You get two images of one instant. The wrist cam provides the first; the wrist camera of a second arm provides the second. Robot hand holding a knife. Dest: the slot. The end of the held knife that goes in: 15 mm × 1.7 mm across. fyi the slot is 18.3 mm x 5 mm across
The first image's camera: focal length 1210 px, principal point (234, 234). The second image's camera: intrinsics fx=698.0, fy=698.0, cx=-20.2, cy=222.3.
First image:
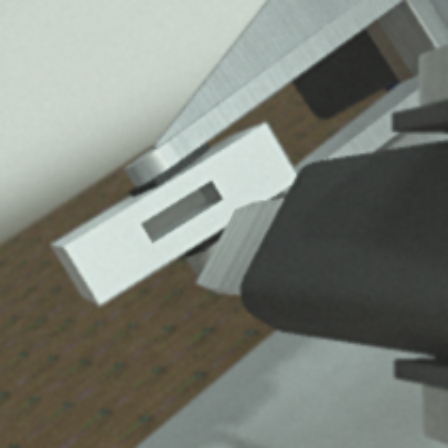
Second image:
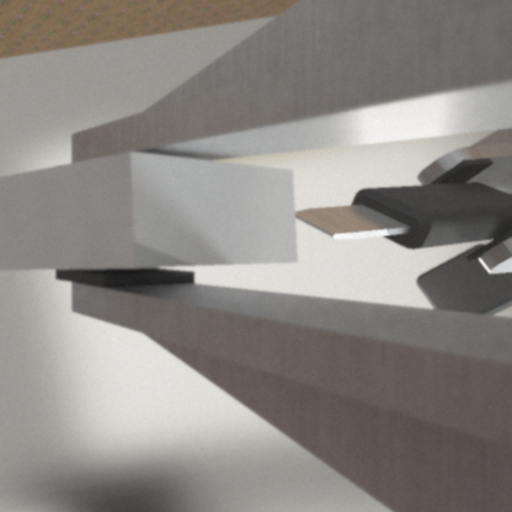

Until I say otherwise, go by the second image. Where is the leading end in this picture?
(311, 224)

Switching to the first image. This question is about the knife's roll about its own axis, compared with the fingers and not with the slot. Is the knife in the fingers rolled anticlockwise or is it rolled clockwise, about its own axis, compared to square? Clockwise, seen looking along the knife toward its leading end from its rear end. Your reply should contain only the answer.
clockwise

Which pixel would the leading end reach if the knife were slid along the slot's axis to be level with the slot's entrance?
(151, 243)

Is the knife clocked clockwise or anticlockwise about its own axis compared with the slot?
anticlockwise

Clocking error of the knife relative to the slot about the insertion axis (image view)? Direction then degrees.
CCW 28.8 deg

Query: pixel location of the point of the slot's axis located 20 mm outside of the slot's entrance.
(200, 209)

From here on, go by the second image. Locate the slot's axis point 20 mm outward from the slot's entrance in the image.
(228, 229)

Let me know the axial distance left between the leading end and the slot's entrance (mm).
69.5 mm

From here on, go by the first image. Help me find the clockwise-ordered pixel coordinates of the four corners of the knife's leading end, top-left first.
(235, 209), (239, 211), (200, 285), (196, 283)

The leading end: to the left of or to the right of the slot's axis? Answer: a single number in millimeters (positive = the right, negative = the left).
-6.7

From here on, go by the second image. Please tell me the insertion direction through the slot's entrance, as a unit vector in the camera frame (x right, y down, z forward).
[-0.81, -0.02, -0.59]

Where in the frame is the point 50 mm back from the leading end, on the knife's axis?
(422, 214)

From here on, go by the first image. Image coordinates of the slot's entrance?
(182, 211)

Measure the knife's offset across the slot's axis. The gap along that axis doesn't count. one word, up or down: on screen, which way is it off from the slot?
down

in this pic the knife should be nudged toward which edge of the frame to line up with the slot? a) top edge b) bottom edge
a

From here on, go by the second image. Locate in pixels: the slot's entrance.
(164, 228)

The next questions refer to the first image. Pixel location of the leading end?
(218, 247)

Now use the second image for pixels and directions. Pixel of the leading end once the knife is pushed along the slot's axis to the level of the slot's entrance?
(126, 219)

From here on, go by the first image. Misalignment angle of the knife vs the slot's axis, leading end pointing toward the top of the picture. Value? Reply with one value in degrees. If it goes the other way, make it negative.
-0.8

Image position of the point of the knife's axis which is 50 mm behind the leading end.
(361, 246)
